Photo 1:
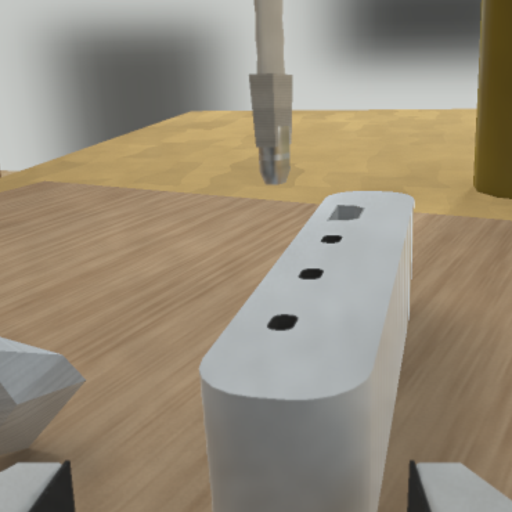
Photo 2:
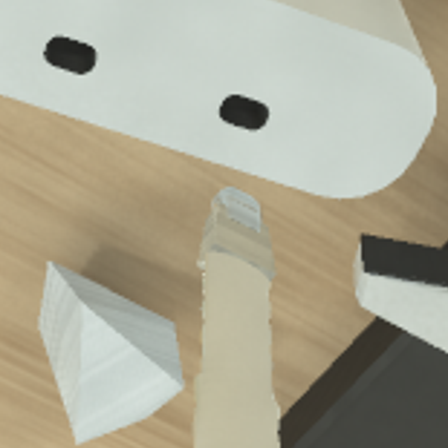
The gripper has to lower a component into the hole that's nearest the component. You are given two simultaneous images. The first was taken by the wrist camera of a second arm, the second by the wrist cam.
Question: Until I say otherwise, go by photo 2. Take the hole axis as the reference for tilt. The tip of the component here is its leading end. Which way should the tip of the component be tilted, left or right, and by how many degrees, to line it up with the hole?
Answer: Left, 5 degrees
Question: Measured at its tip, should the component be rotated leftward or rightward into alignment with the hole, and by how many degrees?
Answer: Leftward, 5°
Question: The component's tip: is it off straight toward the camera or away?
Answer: Away, by 2°.
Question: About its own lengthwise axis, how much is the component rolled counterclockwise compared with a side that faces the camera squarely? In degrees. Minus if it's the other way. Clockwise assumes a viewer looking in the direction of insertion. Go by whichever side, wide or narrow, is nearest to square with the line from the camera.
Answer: -31
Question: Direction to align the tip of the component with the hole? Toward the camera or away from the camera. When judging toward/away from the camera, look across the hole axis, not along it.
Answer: away
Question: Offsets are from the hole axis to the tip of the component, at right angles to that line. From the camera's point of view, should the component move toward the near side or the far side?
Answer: Toward the far side.
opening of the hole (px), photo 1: (282, 322)
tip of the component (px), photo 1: (275, 183)
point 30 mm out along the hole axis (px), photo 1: (275, 144)
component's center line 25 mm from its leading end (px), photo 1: (269, 16)
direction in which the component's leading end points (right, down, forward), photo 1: [0.03, 0.95, 0.32]
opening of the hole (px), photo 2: (244, 112)
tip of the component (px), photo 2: (236, 198)
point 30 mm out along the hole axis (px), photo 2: (266, 226)
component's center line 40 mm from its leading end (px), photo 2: (237, 391)
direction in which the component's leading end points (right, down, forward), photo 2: [0.00, -0.56, 0.83]
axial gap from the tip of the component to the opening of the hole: 23.4 mm
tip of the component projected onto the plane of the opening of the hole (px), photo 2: (222, 112)
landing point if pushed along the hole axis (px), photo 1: (281, 315)
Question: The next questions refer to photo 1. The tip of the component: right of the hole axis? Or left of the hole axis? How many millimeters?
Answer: left, 0.2 mm
